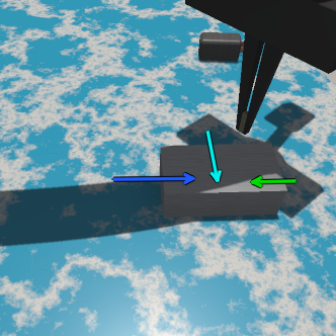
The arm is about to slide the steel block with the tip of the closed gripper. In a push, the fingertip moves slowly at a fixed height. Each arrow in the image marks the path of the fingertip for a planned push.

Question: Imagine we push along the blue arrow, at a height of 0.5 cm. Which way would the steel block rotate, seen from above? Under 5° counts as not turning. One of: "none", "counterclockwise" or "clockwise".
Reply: clockwise
